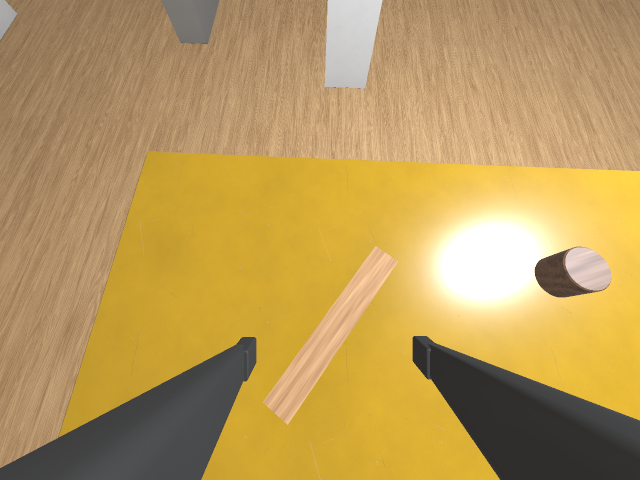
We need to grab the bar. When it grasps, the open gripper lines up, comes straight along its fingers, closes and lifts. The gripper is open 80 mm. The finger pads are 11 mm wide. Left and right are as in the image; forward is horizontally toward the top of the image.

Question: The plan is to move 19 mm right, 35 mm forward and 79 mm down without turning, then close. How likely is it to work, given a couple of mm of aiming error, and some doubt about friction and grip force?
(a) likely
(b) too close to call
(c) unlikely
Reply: b
